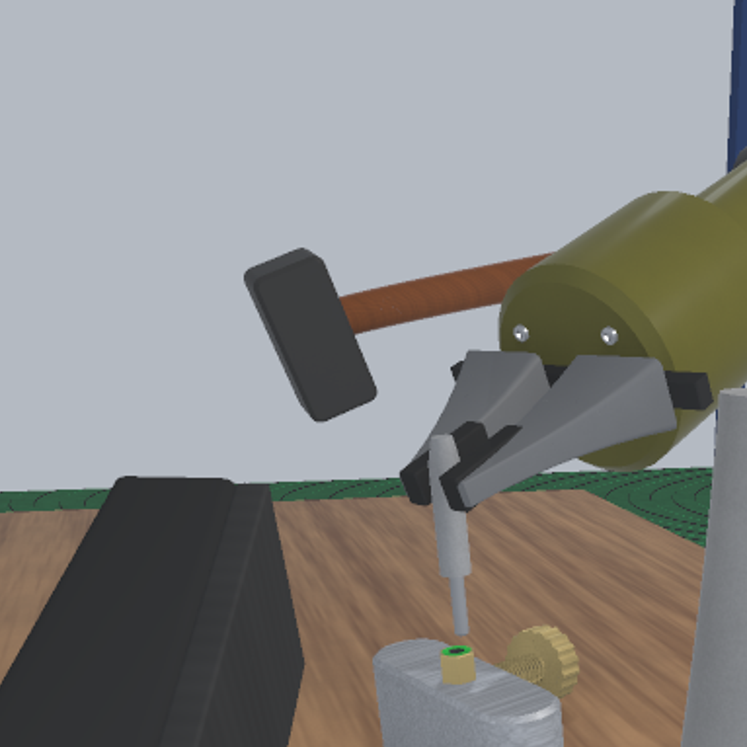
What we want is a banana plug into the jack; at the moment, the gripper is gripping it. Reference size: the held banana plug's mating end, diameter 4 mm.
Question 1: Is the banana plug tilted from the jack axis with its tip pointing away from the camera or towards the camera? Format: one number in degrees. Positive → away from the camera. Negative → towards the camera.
0
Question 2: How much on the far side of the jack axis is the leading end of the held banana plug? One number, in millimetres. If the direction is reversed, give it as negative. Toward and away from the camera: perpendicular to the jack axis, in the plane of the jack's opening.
2
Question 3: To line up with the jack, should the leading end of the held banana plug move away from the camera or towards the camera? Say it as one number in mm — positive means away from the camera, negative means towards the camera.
-2
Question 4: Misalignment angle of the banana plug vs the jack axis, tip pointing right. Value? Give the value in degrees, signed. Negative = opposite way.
0
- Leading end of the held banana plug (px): (462, 634)
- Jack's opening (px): (456, 650)
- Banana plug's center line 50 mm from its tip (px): (443, 458)
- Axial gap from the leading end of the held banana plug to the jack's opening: 4 mm
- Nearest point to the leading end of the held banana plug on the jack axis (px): (455, 637)
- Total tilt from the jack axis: 0°
